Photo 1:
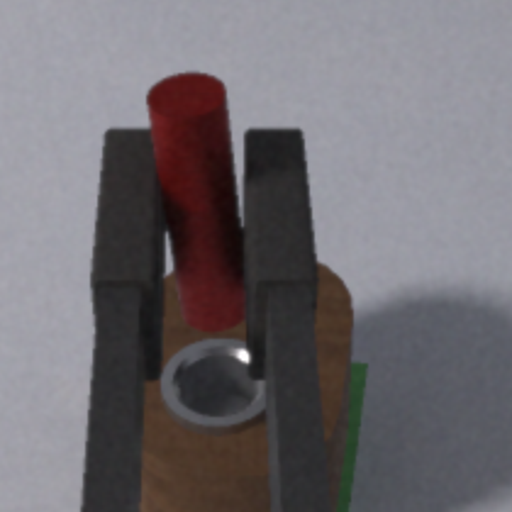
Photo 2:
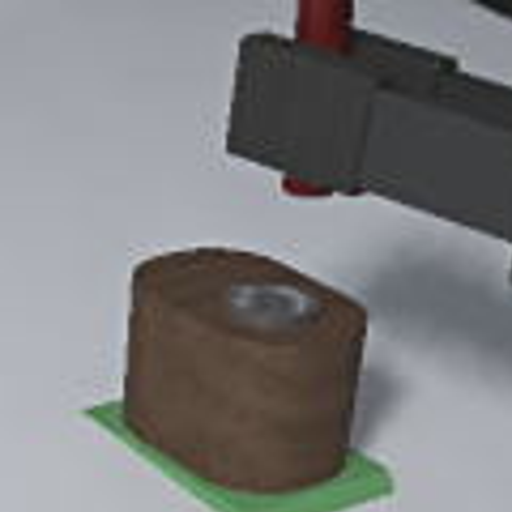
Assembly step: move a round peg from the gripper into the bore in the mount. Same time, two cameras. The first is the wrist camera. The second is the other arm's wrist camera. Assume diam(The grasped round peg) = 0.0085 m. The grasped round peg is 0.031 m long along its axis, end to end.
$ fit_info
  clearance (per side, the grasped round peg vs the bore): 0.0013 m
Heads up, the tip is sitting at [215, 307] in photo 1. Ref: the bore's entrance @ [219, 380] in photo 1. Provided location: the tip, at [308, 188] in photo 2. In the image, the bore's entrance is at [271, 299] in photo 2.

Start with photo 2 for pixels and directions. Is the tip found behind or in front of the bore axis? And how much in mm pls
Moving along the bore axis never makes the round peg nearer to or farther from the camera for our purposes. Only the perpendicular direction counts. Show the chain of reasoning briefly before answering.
Photo 2: tip at [308, 188], bore at [271, 299]
Photo 1: tip at [215, 307], bore at [219, 380]
Let g be the gap along the axis, d the offset away from photo 2's camera, and s the offset to the right in photo 2
s ≈ 3.8 mm
In photo 2 it looks 16.6 mm out along the axis: 0.94 g + 0.35 d = 16.6
In photo 1 it looks 0.2 mm across the axis (right is positive): 0.84 d + 0.54 s = 0.2
Solving: g = 18.5 mm, d = -2.2 mm
So: in front, 2.2 mm

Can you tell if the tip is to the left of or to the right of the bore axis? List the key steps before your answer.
Tip at [308, 188], bore at [271, 299]
Gap along the axis ≈ 18.6 mm
Pushed straight in, it lands at [293, 306]
Its miss has a component of 23.1 px to the right
Scale that way ≈ 6.09 px/mm
Offset = 23.1 / 6.09 = 3.8 mm
So: right

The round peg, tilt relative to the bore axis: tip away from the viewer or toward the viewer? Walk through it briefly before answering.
If it were straight, the round peg would be seen about 72° from end-on
It's seen about 71° from end-on
Its rear end leans 72 - 71 = 1° toward the viewer, so its tip points away from the viewer
So: away
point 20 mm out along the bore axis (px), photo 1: [211, 273]
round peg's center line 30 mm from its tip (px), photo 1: [187, 104]
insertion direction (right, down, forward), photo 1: [0.05, 0.79, 0.61]
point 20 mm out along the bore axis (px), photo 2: [286, 172]
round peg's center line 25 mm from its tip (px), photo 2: [324, 13]
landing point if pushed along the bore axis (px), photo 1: [222, 405]
